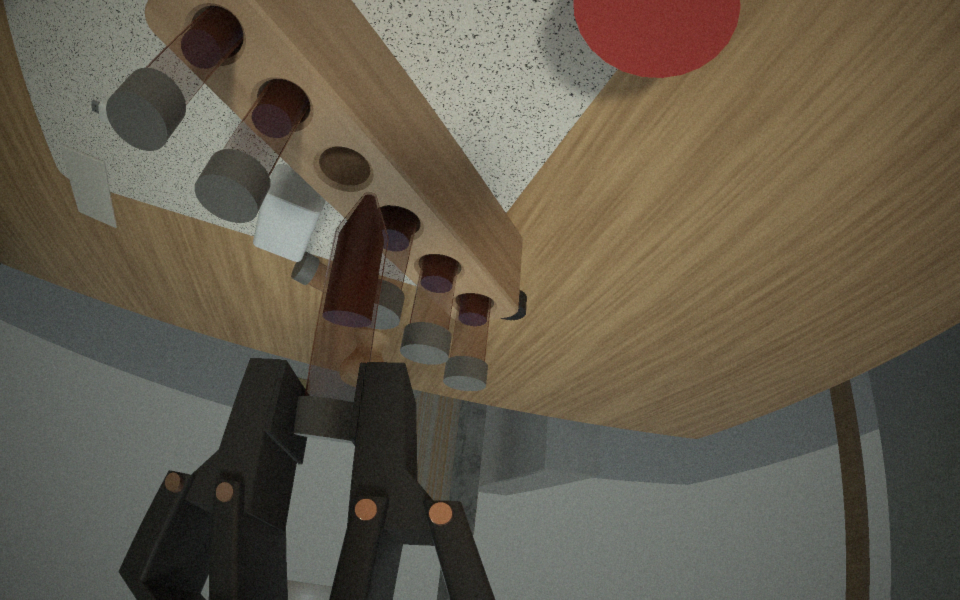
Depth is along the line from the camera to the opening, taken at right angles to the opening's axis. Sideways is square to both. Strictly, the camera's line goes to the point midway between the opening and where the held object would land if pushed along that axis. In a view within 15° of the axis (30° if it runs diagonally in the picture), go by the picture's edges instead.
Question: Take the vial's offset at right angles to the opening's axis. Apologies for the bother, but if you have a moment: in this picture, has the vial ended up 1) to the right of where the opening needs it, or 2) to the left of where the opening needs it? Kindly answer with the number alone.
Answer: 1

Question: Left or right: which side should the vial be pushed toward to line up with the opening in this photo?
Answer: left

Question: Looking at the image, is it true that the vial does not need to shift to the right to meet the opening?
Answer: Yes

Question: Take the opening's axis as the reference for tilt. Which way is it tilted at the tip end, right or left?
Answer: left

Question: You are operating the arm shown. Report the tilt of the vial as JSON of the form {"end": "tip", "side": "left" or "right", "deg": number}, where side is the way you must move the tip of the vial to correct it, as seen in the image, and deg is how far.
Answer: {"end": "tip", "side": "right", "deg": 6}

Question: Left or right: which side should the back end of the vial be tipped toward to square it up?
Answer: Left

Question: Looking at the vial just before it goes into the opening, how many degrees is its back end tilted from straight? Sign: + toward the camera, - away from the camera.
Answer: -7°

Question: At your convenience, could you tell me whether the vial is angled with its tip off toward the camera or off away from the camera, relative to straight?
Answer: Toward

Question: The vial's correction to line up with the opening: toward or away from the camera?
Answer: Away

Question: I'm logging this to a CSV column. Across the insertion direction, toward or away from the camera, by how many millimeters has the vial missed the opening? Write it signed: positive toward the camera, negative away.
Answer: 12.2
